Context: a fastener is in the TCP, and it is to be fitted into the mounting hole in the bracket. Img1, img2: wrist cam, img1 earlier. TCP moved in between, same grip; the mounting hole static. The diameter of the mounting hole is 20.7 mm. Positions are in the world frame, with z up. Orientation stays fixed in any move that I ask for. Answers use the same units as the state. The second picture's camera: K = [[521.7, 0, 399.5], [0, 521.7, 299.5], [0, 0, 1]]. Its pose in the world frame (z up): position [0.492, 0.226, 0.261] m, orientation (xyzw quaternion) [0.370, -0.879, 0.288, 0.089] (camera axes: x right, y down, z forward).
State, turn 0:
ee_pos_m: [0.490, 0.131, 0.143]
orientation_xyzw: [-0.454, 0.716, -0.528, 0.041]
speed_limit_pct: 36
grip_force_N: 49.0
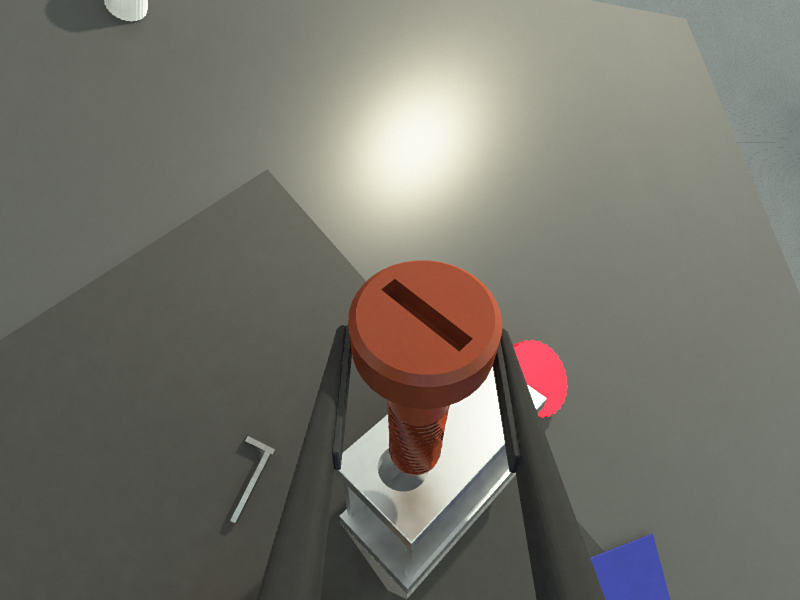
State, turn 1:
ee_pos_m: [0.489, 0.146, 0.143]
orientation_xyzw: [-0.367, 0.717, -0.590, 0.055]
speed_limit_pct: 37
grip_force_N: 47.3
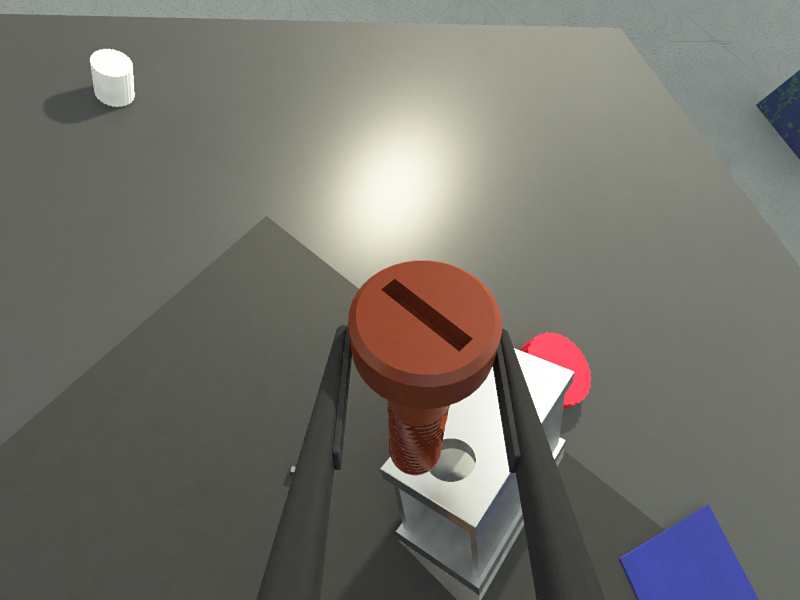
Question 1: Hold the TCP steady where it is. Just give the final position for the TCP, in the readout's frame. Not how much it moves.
[0.489, 0.146, 0.143]
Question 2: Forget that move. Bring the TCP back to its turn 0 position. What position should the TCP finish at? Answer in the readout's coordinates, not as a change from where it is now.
[0.490, 0.131, 0.143]
